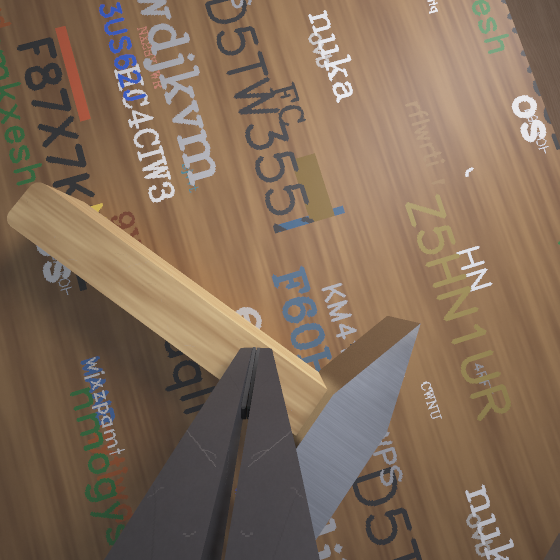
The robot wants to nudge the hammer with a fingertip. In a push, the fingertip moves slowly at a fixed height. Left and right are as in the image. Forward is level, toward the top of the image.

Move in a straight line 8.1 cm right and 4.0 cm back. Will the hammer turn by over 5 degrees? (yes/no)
yes

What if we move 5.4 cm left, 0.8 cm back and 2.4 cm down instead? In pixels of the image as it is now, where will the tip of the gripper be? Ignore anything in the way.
[172, 354]

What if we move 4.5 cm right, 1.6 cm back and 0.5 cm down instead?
[340, 379]

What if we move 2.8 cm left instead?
[202, 351]

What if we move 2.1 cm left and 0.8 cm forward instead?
[214, 336]

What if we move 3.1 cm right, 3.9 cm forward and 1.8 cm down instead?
[310, 278]

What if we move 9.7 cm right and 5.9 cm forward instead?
[439, 238]
